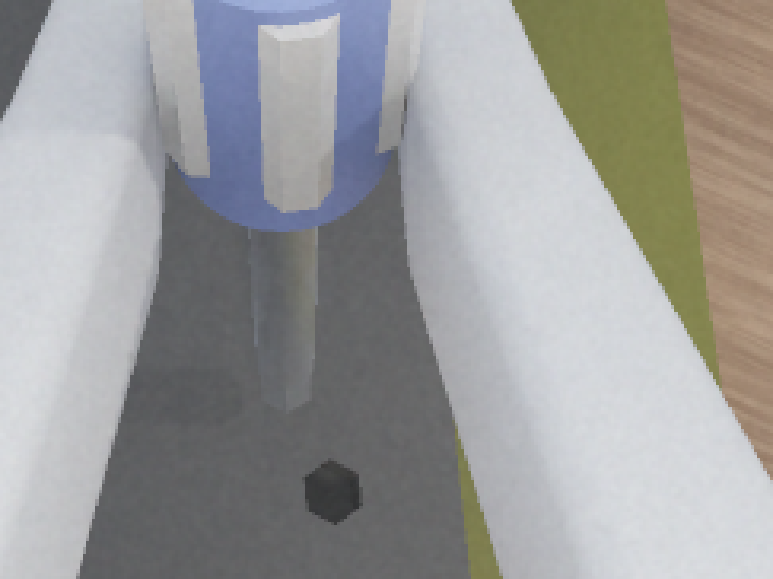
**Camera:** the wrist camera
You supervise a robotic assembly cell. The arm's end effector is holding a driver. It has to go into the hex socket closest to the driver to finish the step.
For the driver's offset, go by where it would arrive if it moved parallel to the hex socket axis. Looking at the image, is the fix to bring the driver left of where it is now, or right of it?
The fix is to bring it right.
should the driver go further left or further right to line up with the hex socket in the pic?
further right
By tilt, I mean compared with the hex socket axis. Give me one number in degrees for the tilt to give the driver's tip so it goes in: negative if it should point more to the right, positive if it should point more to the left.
+6°
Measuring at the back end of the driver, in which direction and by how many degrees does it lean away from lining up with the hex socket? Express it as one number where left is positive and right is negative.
+6°
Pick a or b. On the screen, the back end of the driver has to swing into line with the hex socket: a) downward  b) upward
a
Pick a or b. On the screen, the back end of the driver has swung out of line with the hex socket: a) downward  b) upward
b
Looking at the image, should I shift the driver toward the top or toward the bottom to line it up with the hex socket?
Shift it toward the bottom of the image.
